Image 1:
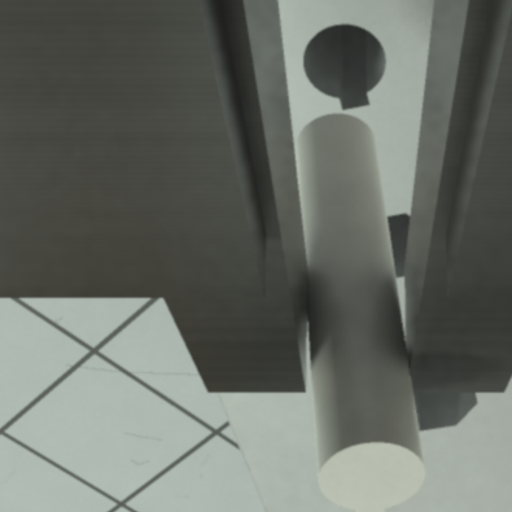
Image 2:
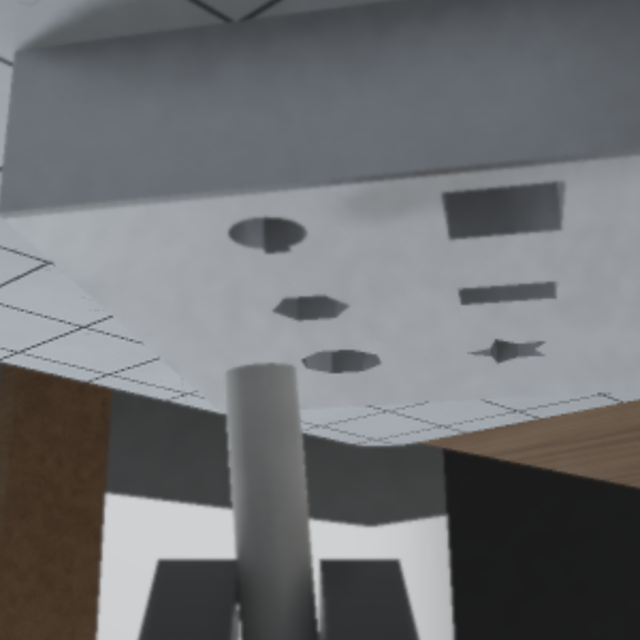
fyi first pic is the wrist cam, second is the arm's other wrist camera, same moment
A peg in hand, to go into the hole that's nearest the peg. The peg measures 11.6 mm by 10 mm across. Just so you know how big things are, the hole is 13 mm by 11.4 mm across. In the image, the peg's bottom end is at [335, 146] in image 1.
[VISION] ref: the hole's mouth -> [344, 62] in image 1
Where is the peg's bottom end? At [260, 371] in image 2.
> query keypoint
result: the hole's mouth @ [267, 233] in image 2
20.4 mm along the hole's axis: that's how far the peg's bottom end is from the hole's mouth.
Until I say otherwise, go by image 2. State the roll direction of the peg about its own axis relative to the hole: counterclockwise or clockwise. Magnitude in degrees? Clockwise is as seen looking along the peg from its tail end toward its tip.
Clockwise, 13°
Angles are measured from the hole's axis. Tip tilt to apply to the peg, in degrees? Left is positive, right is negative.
-4°
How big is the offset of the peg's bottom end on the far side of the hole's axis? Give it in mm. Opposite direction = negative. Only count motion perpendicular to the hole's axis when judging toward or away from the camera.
+0.8
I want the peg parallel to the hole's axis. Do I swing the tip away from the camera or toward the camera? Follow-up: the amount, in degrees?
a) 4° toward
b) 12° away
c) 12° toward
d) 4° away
d
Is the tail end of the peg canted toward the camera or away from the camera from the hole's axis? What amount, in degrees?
Away, 4°
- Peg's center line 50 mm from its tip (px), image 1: [369, 456]
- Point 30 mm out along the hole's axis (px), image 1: [342, 184]
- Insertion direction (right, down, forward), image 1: [0.00, -0.64, 0.77]
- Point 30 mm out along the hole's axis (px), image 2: [266, 438]
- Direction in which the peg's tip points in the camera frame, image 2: [-0.08, -0.95, 0.29]
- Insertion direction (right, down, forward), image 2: [0.00, -0.93, 0.35]
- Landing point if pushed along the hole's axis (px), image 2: [261, 236]
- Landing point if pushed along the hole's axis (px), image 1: [337, 67]
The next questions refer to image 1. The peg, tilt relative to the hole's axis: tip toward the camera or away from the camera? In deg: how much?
Toward, 4°
